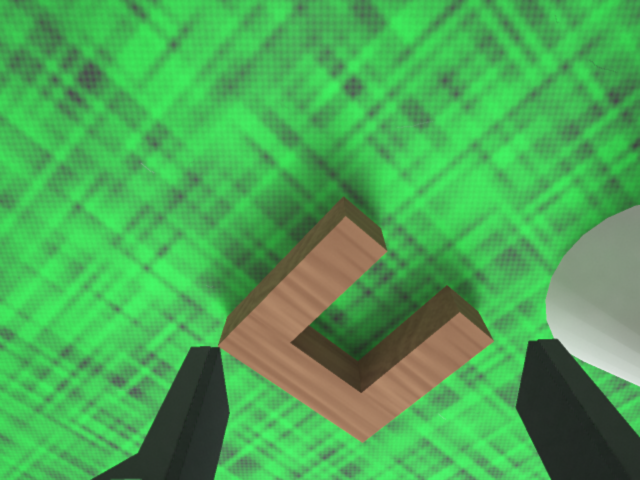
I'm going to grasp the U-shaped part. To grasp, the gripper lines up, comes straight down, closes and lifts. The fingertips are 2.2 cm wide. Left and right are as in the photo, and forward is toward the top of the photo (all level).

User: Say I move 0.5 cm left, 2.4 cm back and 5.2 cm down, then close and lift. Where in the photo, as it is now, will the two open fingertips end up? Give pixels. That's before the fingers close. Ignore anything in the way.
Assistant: (244, 332) and (443, 327)

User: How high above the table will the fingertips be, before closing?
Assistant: 1.0 cm

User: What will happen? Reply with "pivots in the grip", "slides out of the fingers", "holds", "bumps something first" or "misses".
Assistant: bumps something first

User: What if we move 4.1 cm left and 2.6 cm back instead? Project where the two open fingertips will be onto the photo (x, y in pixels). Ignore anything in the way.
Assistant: (85, 452) and (353, 448)

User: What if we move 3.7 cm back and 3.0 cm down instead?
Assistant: (251, 403) and (467, 399)

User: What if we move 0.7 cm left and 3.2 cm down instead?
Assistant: (221, 308) and (457, 303)
